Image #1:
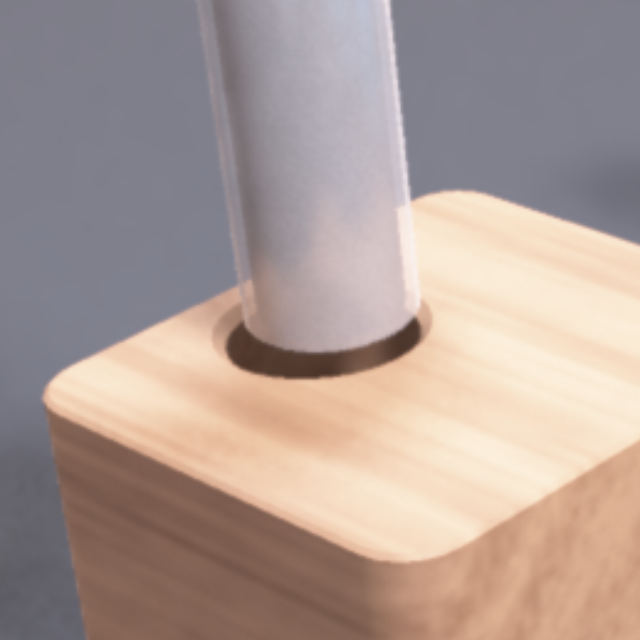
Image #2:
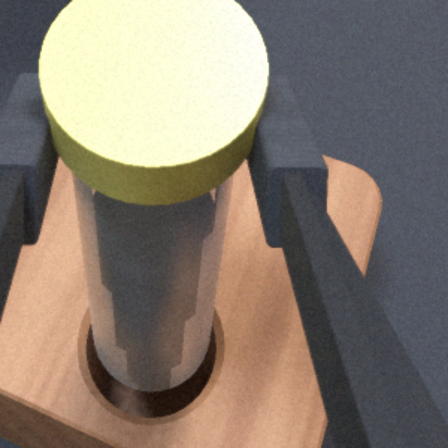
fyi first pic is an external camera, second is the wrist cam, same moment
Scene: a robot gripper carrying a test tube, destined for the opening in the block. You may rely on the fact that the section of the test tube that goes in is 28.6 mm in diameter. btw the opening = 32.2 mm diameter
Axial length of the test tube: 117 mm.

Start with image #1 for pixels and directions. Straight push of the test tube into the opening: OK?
No. Shift the test tube 2 mm left and 1 mm away from the camera. Then push it straight in.
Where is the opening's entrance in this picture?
(322, 327)
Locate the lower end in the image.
(332, 313)
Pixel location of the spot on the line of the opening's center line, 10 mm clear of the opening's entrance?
(316, 270)
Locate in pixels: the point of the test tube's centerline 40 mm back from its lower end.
(303, 81)
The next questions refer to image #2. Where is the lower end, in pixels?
(151, 329)
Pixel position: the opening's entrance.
(150, 342)
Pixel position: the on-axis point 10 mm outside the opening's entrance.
(149, 328)
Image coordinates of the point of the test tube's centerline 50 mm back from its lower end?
(152, 244)
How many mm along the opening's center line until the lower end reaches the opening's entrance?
3 mm
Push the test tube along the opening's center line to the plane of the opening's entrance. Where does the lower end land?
(151, 333)
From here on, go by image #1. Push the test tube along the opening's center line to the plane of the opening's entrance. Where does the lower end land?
(334, 329)
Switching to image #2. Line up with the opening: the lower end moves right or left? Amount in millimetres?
left, 1 mm
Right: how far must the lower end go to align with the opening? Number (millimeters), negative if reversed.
-1
